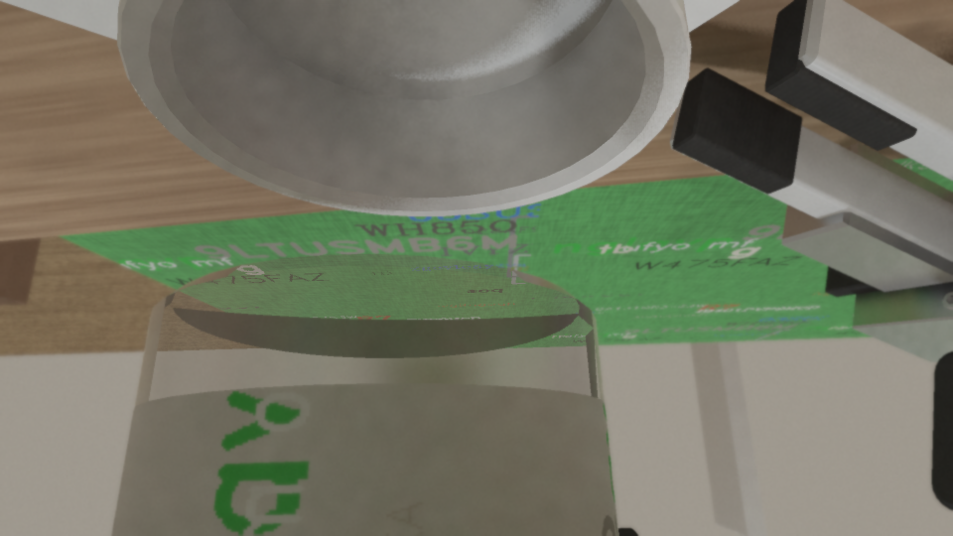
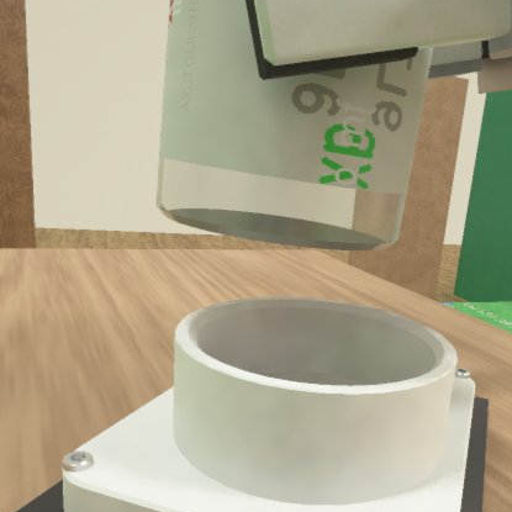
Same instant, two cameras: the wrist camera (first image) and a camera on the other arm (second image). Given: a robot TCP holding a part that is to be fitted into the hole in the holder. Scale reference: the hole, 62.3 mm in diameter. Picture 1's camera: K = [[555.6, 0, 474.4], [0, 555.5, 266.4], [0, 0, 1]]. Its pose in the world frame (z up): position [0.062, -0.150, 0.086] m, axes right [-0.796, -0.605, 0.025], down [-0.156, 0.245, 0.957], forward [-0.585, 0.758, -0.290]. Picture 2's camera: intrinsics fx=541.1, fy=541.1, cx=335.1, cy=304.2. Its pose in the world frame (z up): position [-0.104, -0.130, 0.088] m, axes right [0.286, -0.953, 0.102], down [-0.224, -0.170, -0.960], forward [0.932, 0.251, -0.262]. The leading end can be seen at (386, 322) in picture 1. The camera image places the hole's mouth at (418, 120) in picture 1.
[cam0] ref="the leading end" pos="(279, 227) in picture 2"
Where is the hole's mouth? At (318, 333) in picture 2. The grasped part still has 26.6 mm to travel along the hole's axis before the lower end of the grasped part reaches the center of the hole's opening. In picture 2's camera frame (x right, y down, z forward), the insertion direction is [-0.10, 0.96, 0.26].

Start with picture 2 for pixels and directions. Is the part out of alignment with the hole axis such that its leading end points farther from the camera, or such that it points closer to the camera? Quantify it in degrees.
1 degree closer
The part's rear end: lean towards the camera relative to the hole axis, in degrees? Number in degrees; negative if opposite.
-1
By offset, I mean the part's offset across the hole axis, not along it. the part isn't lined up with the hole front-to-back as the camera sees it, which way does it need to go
forward, toward the camera
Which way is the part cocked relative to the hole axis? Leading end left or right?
Left
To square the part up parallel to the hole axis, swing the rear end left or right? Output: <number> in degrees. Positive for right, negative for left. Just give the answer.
-3
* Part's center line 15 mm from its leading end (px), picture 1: (383, 429)
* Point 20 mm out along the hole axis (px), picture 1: (417, 255)
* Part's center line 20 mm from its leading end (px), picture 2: (289, 145)
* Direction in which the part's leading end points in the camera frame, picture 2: [-0.15, 0.96, 0.24]
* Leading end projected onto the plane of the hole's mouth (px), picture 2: (271, 327)
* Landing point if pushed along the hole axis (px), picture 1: (389, 159)
